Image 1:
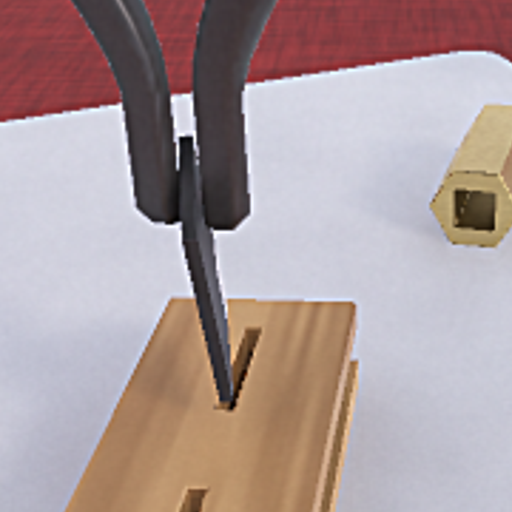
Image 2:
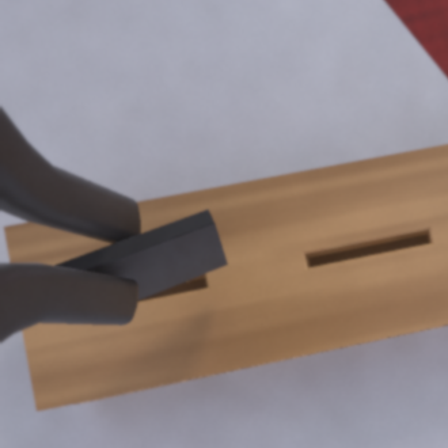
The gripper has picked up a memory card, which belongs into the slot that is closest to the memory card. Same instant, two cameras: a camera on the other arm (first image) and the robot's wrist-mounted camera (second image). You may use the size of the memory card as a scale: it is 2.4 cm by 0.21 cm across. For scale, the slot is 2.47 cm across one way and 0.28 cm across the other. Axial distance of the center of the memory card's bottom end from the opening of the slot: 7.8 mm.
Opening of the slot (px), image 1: x=239, y=365
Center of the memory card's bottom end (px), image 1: x=223, y=348
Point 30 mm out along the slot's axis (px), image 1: x=220, y=202
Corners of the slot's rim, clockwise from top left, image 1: x=245, y=326, x=261, y=327, x=233, y=409, x=216, y=408
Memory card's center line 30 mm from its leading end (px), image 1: x=189, y=196
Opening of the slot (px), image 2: x=140, y=293
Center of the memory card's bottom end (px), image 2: x=160, y=285
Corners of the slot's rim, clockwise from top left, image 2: x=71, y=299, x=204, y=273, x=207, y=287, x=74, y=314
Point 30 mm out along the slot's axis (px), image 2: x=48, y=274
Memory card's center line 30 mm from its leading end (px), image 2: x=122, y=253
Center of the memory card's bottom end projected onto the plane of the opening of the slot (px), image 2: x=176, y=289
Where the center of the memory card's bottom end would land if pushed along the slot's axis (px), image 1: x=228, y=388
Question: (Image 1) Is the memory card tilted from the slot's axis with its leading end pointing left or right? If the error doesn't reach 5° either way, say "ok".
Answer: ok
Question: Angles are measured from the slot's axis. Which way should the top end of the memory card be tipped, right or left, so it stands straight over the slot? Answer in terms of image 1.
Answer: It should be tipped right.
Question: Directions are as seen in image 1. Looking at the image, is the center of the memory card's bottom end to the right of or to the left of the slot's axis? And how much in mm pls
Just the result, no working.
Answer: Left, 2.3 mm
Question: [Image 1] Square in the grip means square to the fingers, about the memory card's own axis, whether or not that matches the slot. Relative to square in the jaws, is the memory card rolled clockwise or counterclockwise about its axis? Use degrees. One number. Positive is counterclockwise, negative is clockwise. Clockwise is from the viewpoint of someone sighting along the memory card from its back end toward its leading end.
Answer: 26
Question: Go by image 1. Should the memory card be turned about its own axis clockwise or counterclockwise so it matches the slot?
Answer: Clockwise
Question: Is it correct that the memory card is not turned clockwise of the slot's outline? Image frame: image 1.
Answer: Yes
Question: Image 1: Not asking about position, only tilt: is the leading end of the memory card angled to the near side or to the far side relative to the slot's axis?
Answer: Far side
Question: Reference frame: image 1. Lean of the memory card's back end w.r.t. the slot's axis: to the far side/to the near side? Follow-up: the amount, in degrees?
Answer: Near side, 12°
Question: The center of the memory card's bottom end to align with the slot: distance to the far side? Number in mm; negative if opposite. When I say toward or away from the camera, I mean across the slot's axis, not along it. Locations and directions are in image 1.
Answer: 6.2
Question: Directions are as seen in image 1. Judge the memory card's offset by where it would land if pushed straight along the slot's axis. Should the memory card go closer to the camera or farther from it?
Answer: Farther
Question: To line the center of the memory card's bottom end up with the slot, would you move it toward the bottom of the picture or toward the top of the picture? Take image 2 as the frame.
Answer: Down
